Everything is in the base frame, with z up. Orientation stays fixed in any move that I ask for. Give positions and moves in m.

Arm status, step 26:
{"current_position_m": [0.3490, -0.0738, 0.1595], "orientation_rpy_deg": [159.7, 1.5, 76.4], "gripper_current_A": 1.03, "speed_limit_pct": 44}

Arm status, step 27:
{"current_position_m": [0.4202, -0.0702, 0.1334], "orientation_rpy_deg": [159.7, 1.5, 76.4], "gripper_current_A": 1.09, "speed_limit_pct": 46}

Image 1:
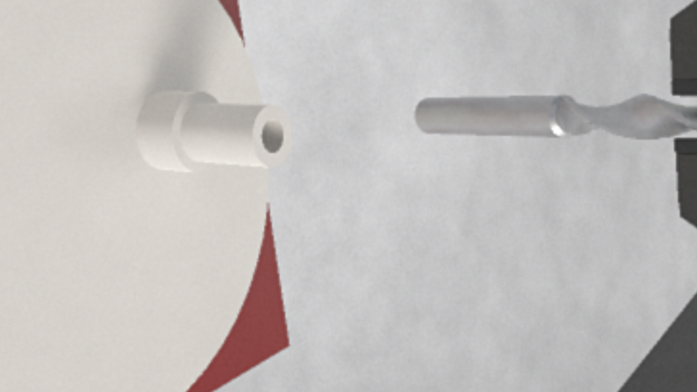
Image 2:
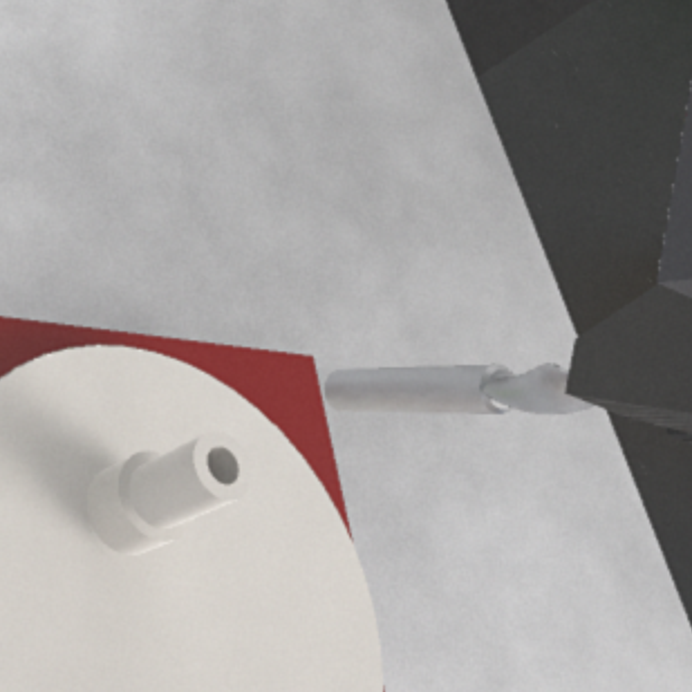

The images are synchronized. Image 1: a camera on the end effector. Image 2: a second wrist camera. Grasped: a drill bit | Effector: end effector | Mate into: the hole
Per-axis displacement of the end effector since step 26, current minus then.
[0.0712, 0.0036, -0.0261]
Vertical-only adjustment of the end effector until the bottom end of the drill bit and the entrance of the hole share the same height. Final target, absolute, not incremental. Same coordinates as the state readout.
[0.4202, -0.0702, 0.1037]
